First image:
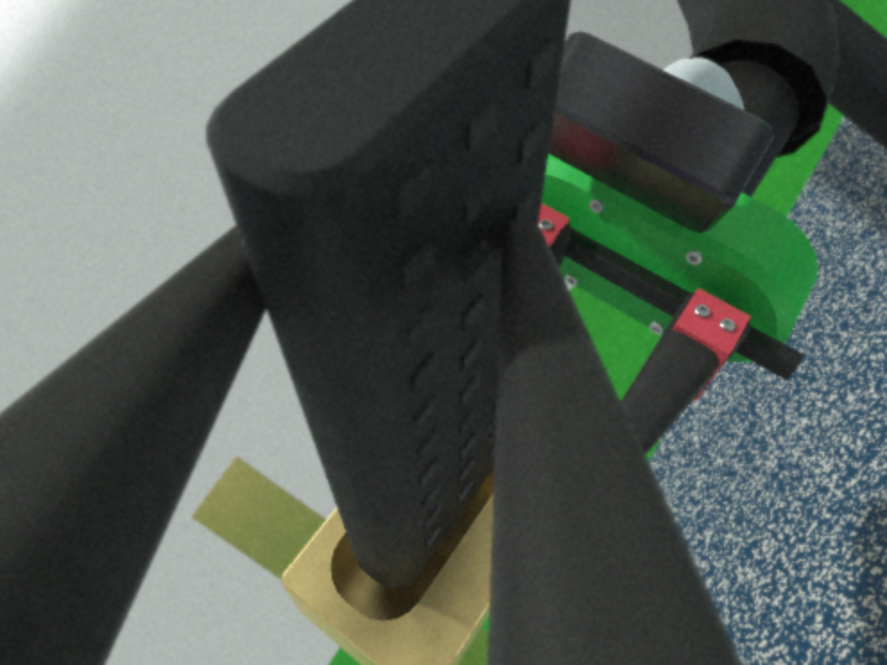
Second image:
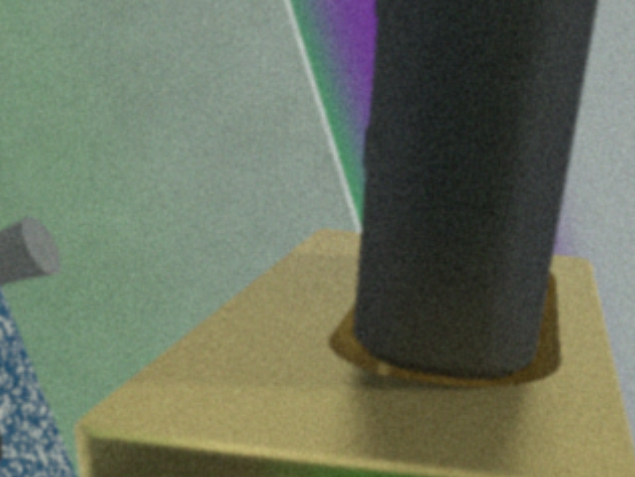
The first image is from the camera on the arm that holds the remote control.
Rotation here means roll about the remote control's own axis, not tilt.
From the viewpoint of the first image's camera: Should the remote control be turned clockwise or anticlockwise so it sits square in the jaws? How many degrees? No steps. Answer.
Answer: Anticlockwise, 30 deg
